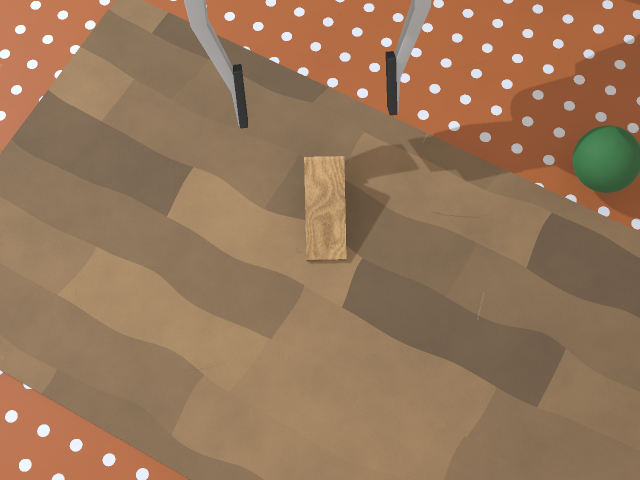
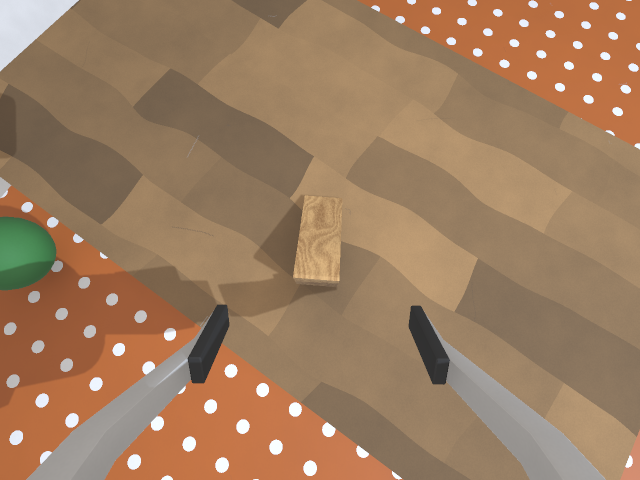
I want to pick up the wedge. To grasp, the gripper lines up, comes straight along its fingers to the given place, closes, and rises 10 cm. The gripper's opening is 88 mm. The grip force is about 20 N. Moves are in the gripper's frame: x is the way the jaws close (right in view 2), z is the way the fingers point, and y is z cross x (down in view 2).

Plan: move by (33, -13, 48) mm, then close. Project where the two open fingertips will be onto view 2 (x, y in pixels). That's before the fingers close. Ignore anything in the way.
(301, 253) and (445, 254)

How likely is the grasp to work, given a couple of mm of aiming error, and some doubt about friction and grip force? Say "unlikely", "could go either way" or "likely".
unlikely

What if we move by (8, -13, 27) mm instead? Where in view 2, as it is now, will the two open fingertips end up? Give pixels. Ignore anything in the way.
(254, 267) and (414, 268)

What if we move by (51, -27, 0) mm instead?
(335, 264) and (527, 265)
